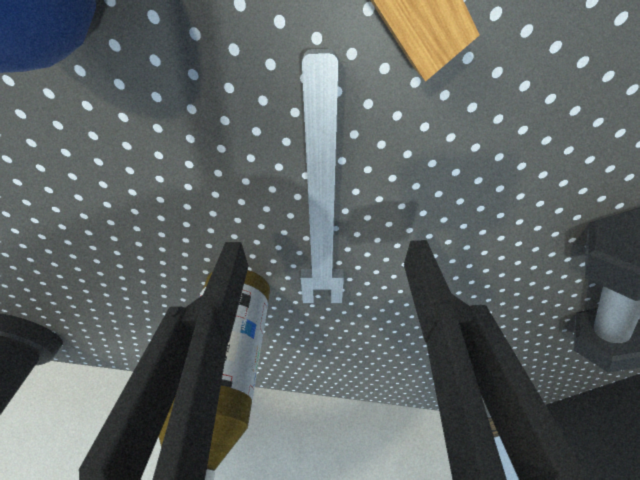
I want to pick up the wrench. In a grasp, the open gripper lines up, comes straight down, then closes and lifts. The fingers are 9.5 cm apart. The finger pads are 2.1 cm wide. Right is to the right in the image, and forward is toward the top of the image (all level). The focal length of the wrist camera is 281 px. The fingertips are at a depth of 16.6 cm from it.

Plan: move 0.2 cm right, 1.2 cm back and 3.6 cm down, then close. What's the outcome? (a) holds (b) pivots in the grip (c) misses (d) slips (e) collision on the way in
a

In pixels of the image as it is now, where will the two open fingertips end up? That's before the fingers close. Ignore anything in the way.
[261, 229] and [394, 227]

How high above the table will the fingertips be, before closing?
0.4 cm
